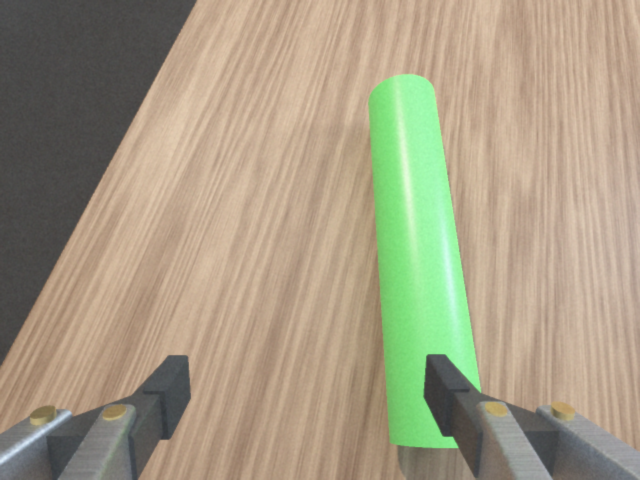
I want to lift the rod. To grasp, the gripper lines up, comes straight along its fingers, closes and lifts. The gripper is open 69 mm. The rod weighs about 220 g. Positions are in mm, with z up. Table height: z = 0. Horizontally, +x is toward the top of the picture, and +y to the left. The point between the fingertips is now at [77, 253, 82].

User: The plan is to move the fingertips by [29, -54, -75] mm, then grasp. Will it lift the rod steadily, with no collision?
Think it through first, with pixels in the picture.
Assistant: Open fingertips: [346, 326] and [480, 325]
Their height above the table: 7 mm
Way in: clear.
The fingers overlap it by 44 mm from their tips.
Width at the pads: 39 mm
Once gripped, the pads press on it head-on.
Weight: about 220 g
Center of mass: [415, 239]
The pads can hold that.
Answer: Yes

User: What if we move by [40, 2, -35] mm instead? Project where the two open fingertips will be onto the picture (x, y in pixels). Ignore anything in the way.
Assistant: [221, 280] and [385, 280]

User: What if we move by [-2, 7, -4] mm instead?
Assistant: [169, 383] and [398, 382]
